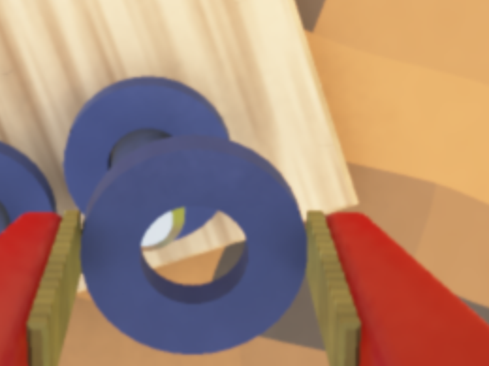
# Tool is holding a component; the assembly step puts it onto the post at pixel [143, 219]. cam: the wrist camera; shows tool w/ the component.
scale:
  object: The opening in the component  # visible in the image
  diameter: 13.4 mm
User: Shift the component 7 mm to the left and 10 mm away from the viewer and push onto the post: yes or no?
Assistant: Yes. It's already straight, so go ahead.
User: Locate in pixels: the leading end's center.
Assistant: (192, 237)
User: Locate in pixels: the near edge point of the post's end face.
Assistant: (144, 192)
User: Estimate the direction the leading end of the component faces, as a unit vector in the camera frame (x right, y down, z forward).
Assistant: [-0.03, -0.43, 0.90]
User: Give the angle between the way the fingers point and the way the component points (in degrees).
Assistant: 8°
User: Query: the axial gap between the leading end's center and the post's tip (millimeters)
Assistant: 28 mm
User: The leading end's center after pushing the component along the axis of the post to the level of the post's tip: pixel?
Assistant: (193, 161)
